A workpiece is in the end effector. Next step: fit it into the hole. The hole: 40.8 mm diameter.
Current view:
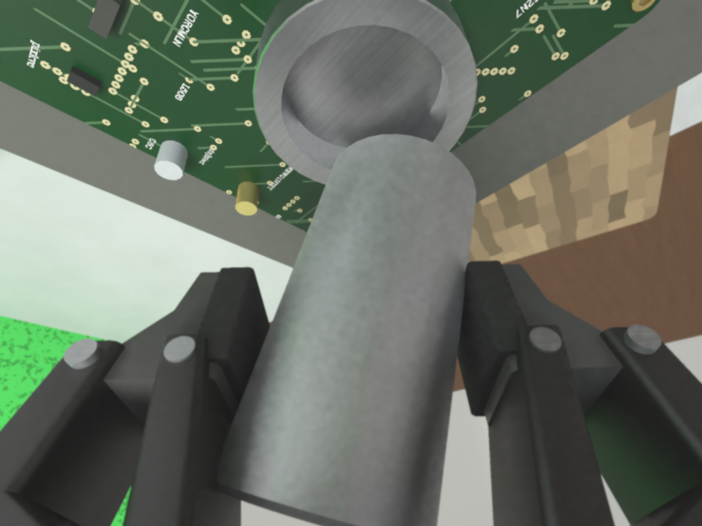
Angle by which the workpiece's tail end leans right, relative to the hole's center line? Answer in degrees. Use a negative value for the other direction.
-16.8

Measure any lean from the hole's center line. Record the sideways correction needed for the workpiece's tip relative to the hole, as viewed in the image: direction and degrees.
Left, 16.8°
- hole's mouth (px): (365,113)

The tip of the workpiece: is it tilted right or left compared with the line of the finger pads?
right
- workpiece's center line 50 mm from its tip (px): (350,392)
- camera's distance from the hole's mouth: 10.2 cm
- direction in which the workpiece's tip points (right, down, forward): [0.24, -0.83, 0.50]

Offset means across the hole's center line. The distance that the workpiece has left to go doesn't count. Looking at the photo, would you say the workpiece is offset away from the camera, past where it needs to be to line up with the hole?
Yes

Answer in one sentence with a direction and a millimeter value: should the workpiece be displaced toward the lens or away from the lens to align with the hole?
It should be displaced 13 mm toward the lens.
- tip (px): (400,194)
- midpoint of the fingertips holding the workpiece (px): (361,301)
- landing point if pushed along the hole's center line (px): (394,150)
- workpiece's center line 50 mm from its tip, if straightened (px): (430,399)
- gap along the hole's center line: 16 mm
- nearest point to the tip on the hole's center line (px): (370,159)
